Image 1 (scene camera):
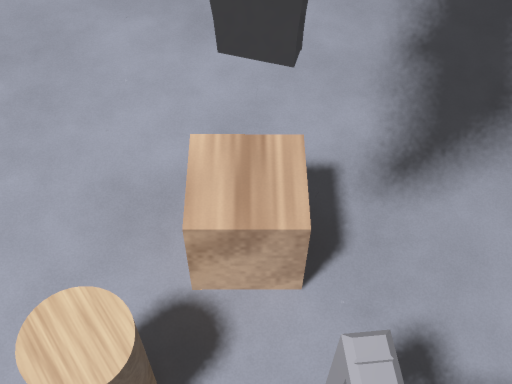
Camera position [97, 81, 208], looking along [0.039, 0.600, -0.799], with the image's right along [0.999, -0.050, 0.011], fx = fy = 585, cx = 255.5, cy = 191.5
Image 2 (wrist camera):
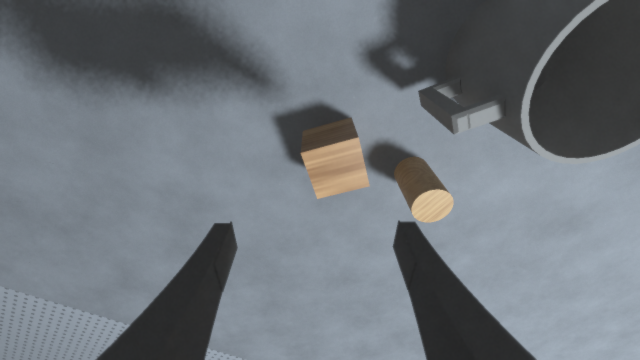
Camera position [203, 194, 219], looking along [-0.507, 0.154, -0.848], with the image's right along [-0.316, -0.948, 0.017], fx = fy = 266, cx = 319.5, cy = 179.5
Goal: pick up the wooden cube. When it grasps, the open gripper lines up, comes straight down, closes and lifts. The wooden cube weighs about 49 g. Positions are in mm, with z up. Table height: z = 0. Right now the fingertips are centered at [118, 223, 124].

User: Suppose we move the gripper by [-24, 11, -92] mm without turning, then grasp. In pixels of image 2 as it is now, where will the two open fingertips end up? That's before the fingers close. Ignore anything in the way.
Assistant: [264, 179] and [358, 179]

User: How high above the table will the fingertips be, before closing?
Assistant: 32 mm

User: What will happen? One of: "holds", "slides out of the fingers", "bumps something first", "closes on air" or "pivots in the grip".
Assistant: bumps something first

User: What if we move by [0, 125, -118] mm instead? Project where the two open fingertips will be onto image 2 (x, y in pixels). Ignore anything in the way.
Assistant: [146, 178] and [230, 177]

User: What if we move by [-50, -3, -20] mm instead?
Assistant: [285, 266] and [405, 265]

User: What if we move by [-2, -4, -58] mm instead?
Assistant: [263, 173] and [379, 173]

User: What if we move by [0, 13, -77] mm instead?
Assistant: [246, 164] and [351, 164]
